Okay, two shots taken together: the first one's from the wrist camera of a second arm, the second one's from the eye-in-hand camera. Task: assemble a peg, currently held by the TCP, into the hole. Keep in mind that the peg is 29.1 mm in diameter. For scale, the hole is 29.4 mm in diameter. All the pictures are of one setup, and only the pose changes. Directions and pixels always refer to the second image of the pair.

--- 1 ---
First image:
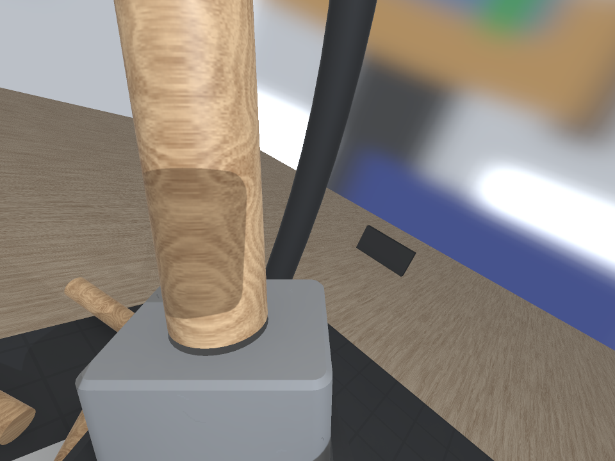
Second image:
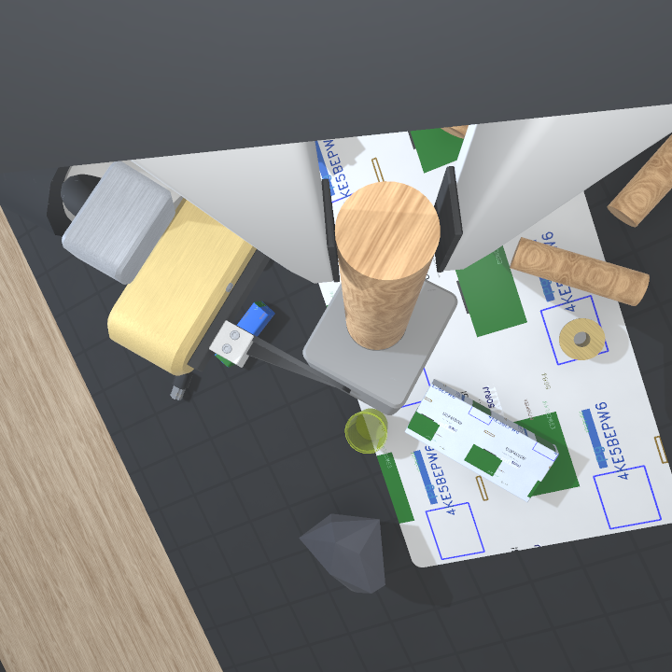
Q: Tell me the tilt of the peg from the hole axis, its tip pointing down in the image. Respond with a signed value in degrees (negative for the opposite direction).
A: 0

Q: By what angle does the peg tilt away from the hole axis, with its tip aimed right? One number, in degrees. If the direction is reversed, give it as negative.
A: 0

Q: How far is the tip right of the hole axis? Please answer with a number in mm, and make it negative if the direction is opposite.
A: 0.0

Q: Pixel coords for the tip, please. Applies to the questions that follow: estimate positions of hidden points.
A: (376, 319)

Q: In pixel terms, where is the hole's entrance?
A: (376, 320)

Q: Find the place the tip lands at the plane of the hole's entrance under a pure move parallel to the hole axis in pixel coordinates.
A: (376, 320)

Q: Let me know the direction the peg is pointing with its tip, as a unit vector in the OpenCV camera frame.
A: [0.05, 0.20, 0.98]

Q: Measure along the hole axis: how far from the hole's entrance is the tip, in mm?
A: 2.2 mm

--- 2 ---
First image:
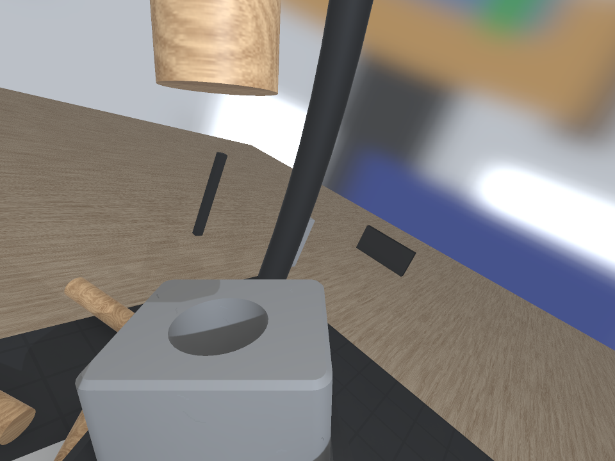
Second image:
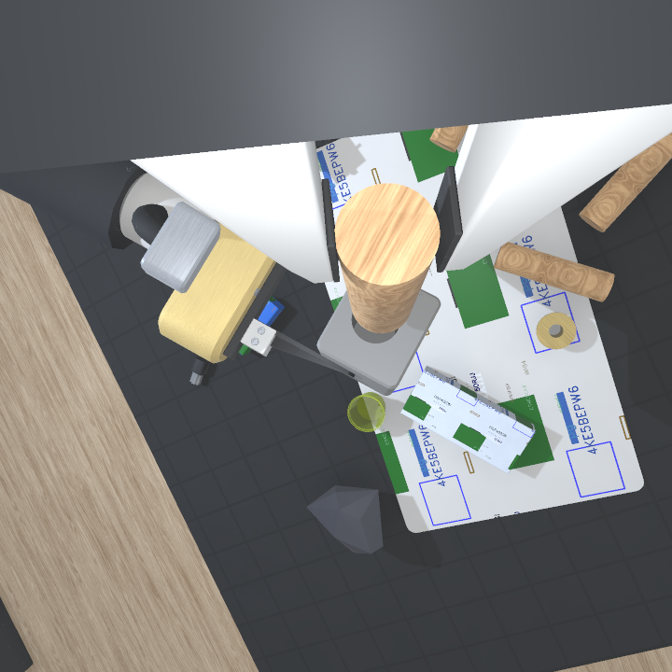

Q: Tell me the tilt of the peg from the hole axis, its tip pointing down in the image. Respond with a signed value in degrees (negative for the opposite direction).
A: -3

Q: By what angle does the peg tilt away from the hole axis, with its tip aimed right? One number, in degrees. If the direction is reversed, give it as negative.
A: 1

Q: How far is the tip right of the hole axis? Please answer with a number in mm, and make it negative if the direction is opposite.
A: 0.9

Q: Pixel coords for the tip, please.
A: (381, 303)

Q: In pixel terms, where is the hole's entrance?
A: (375, 319)

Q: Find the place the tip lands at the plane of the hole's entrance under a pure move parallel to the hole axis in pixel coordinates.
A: (377, 329)

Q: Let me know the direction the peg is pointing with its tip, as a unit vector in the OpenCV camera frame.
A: [0.07, 0.12, 0.99]

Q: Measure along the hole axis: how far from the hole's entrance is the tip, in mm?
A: 65.8 mm

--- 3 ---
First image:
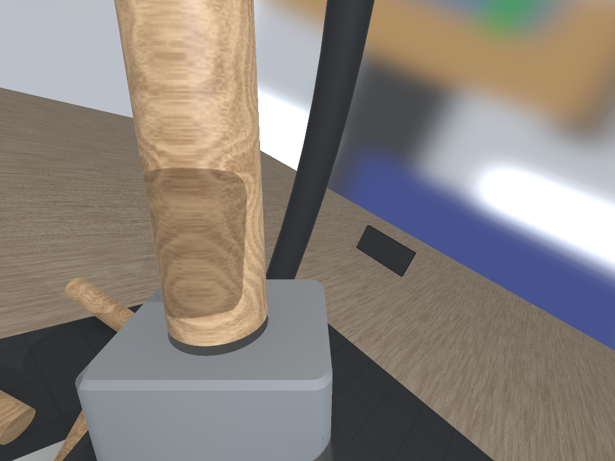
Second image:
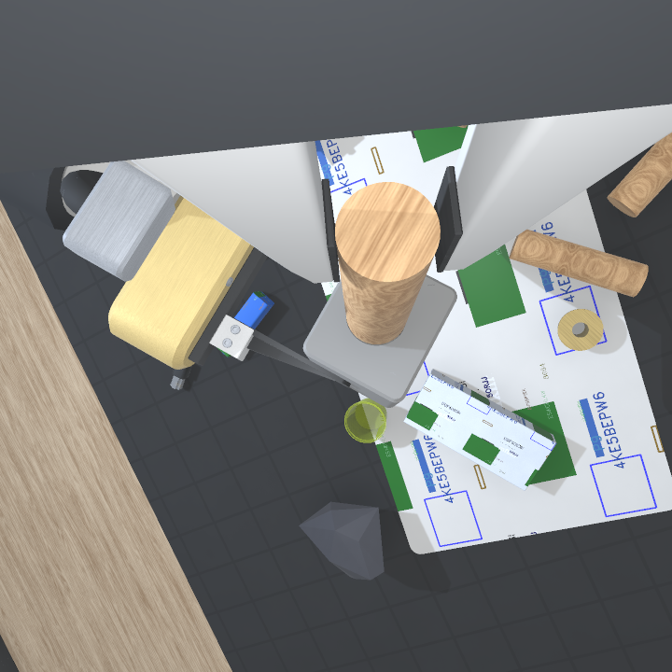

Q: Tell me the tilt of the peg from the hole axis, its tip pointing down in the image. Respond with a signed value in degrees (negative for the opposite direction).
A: 0

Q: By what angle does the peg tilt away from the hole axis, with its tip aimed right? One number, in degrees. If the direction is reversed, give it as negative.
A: 0

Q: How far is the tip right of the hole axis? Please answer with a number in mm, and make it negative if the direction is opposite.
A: 0.0

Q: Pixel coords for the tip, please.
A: (376, 314)

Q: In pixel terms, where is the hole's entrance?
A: (376, 315)

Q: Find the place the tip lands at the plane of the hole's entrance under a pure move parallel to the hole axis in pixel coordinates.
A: (376, 315)

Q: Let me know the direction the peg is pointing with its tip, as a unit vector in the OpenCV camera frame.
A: [0.05, 0.17, 0.98]

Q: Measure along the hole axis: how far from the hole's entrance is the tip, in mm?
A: 2.9 mm

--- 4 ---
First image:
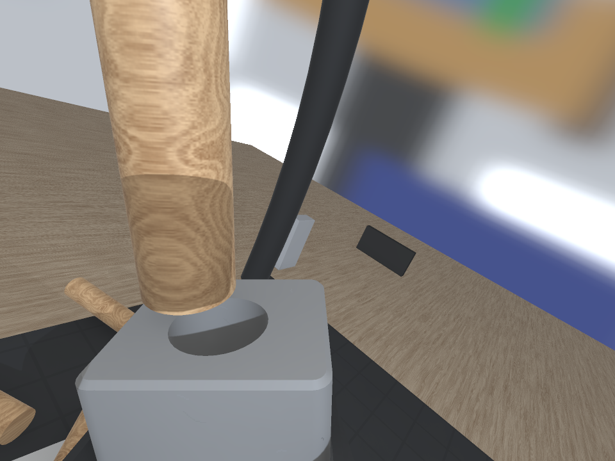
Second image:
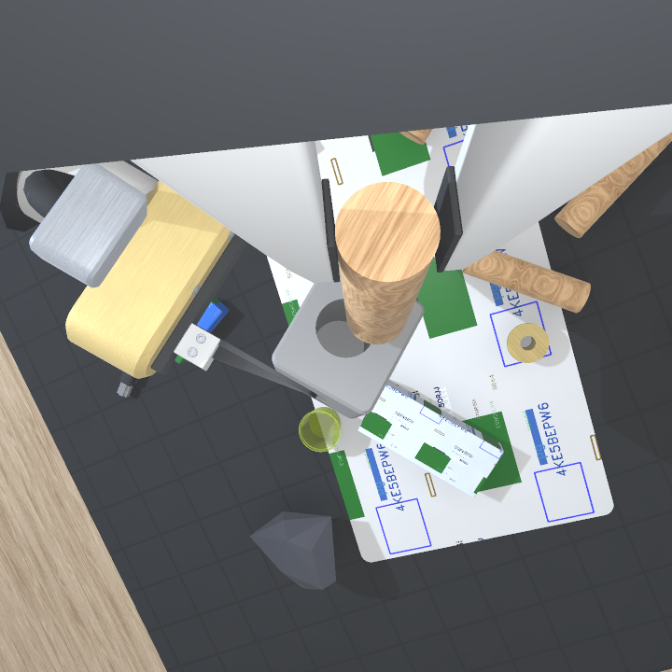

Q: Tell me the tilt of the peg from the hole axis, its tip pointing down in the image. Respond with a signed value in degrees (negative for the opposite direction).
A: -1

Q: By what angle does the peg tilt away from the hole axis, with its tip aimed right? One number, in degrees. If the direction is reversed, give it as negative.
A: 6

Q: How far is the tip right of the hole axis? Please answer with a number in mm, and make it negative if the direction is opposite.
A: 14.2

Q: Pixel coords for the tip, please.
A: (376, 314)

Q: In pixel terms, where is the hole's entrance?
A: (345, 327)

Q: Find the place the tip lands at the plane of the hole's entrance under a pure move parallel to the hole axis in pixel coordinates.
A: (374, 317)

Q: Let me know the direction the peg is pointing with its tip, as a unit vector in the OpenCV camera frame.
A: [0.05, 0.17, 0.98]

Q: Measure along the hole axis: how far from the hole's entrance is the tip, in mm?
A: 7.0 mm

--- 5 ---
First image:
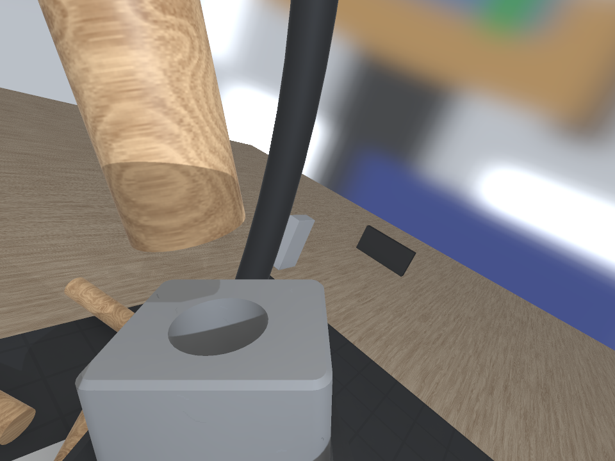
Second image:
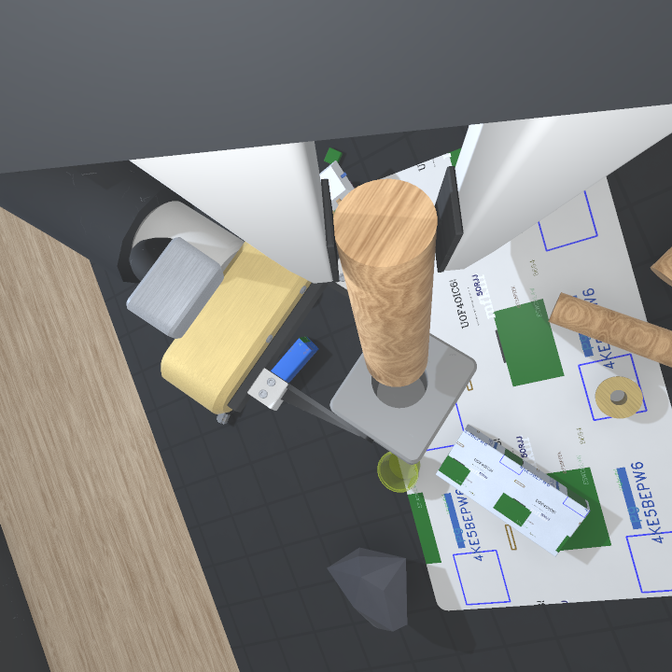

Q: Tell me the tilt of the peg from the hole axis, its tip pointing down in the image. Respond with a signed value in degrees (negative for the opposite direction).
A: 8

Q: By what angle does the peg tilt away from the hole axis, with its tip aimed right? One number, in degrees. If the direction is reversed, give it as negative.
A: 0

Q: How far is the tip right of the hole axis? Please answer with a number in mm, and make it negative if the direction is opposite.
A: -0.8

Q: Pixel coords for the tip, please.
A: (396, 357)

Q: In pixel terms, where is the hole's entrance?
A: (399, 379)

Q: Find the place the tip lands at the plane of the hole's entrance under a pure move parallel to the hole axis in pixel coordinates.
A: (397, 369)

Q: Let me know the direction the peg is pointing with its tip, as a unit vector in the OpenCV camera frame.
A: [0.13, 0.38, 0.91]

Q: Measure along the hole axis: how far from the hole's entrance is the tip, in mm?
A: 32.1 mm

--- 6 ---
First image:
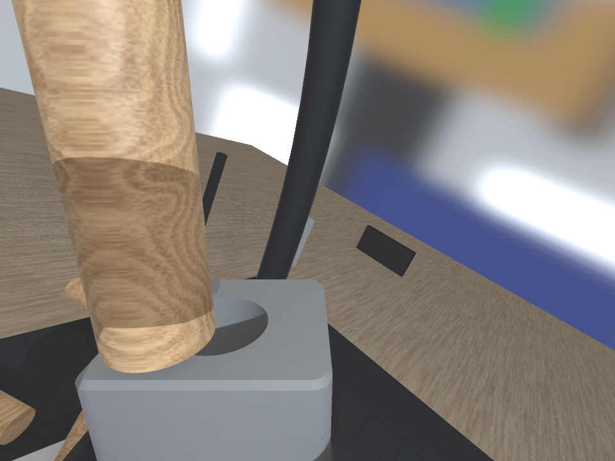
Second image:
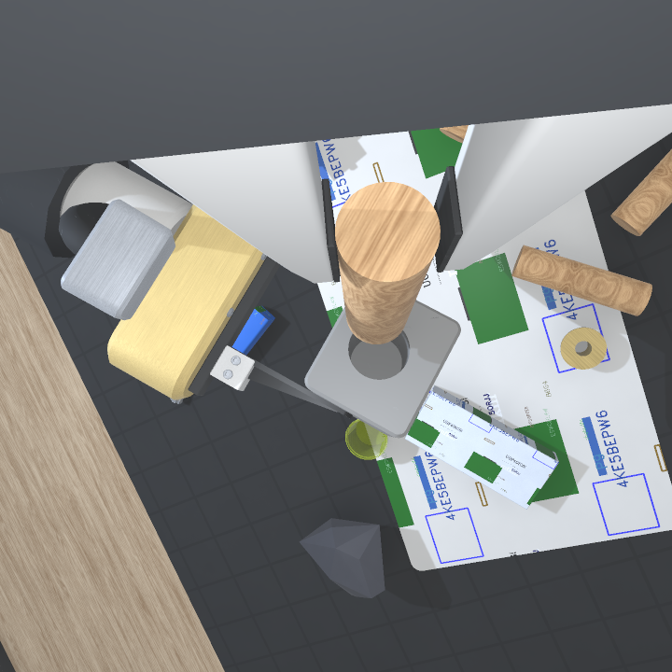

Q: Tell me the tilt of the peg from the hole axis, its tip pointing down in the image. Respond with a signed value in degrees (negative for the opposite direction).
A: 0

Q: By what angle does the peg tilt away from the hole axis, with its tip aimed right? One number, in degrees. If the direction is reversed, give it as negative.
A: 0

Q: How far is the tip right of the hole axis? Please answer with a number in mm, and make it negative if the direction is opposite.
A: -1.0

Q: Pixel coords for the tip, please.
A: (376, 314)

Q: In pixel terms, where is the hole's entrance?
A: (379, 349)

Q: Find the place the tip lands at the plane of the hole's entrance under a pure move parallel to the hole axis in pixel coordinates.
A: (376, 315)

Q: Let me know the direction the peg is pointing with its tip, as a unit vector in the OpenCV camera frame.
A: [0.05, 0.17, 0.98]

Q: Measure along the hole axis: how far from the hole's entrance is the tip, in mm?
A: 2.4 mm
